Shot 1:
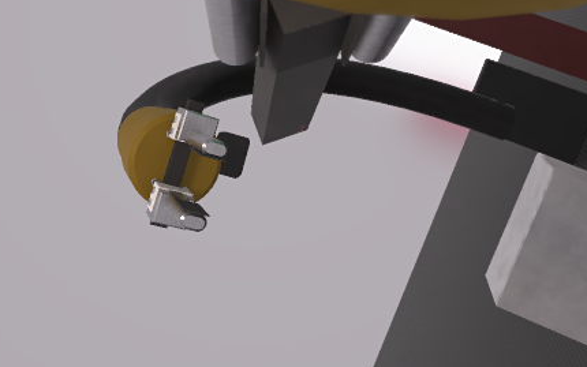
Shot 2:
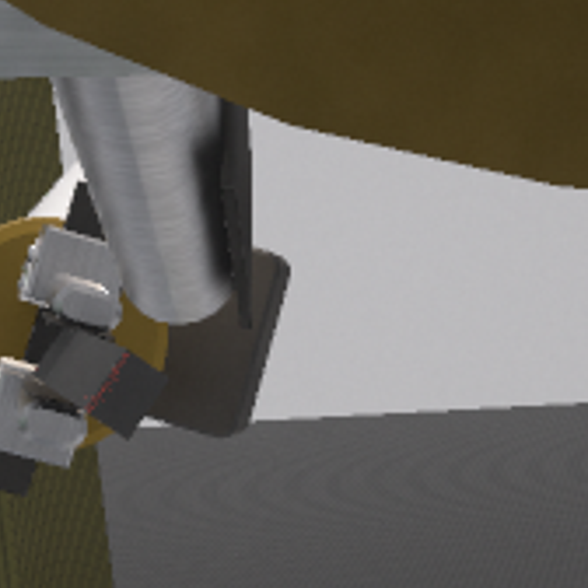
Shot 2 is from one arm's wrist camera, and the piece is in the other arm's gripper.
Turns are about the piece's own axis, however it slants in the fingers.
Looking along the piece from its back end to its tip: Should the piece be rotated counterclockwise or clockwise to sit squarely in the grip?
Clockwise

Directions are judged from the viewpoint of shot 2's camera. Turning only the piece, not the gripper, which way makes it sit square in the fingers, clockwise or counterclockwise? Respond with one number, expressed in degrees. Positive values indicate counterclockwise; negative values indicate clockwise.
18.5
